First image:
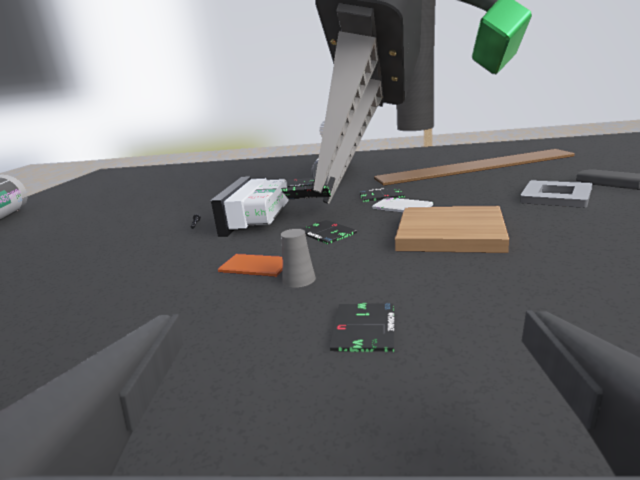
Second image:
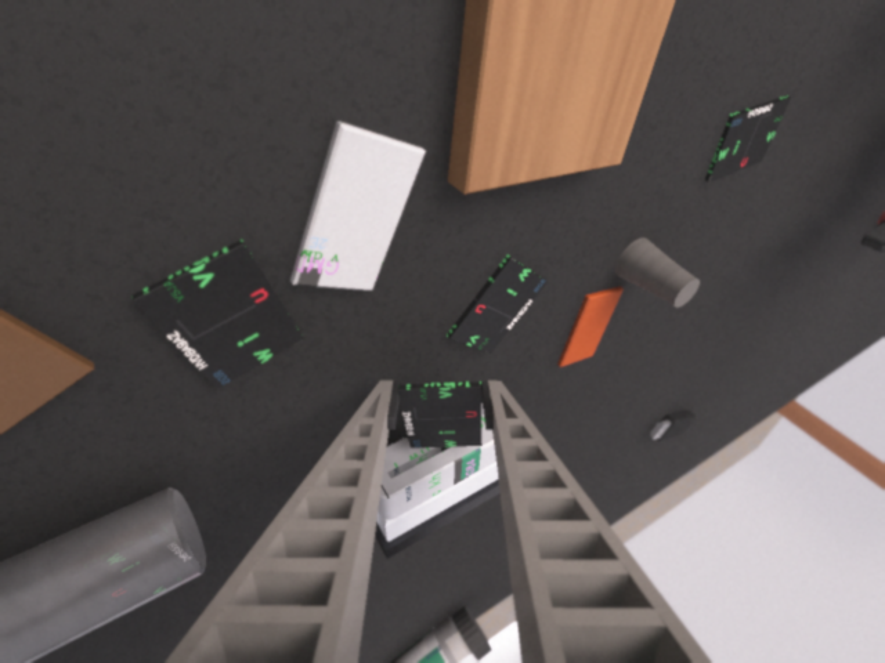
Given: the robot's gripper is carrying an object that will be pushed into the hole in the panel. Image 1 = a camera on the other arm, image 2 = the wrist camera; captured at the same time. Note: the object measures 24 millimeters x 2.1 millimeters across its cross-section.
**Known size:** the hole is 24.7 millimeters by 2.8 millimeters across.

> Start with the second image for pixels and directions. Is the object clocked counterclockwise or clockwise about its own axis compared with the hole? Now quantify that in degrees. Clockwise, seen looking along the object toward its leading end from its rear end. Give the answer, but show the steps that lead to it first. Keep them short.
Across its leading end, its midline runs from [410, 445] to [482, 443]
Matched to the hole, that would run from [415, 462] to [475, 427]
So it's rolled about 32° clockwise
=> Clockwise, 32 degrees
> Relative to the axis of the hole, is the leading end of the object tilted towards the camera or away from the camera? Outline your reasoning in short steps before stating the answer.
Leading end at [446, 444]
30 mm back along its center line: [440, 389]
If it were straight, that would be at [447, 386]
The difference has a component of 3.0 px towards the camera
At about 2.63 px/mm, that's 3.0 / 2.63 = 1.1 mm
Its rear end leans asin(1.1 / 30) = 2° that way, so its leading end points away from the camera
=> Away
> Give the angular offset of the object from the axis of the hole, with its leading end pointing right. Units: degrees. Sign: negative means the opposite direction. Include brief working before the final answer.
Leading end at [446, 444]
30 mm back along its center line: [440, 389]
If it were straight, that would be at [447, 386]
The difference has a component of 7.4 px left
At about 3.43 px/mm, that's 7.4 / 3.43 = 2.2 mm
Its rear end leans asin(2.2 / 30) = 4° that way, so its leading end points right
=> 4
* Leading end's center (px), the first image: [284, 193]
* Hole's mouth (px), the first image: [281, 194]
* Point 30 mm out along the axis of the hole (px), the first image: [321, 192]
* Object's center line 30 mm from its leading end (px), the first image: [326, 191]
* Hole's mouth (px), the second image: [421, 458]
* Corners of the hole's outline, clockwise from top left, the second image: [387, 472], [450, 439], [454, 445], [391, 478]
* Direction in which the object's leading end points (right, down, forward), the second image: [0.07, 0.69, 0.72]
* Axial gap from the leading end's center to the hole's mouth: 5.0 mm
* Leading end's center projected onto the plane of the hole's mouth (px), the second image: [446, 452]
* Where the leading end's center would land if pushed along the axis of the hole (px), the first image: [277, 194]
